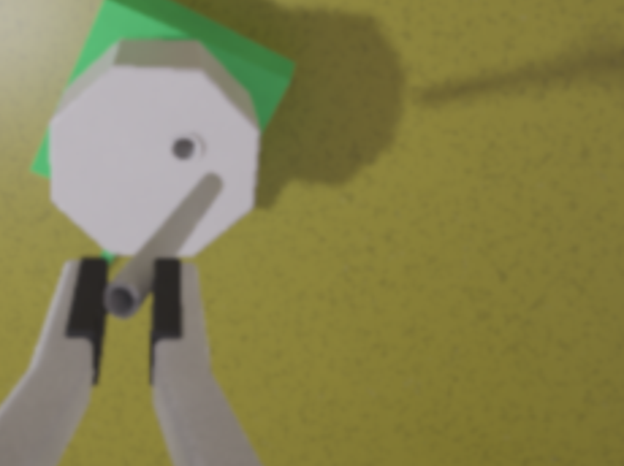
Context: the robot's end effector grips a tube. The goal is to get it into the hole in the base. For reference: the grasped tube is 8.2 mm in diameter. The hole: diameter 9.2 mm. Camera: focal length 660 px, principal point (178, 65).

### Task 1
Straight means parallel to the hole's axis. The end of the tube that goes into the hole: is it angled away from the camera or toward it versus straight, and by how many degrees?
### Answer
Away from the camera, 13°
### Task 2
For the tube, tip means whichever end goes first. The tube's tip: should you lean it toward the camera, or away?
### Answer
toward
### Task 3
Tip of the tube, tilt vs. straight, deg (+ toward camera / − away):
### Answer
-13°
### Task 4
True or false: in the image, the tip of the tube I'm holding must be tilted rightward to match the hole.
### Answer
False
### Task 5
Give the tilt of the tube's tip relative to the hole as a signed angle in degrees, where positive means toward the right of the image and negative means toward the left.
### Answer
+14°
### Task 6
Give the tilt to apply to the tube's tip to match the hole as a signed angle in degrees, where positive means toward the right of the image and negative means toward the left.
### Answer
-14°
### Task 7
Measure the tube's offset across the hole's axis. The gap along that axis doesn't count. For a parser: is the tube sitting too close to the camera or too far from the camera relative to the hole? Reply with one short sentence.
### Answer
It is too far from the camera.
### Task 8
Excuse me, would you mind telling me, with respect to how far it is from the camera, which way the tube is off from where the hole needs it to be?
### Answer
Too far from the camera
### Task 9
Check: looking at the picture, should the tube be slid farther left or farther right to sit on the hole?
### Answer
Farther left
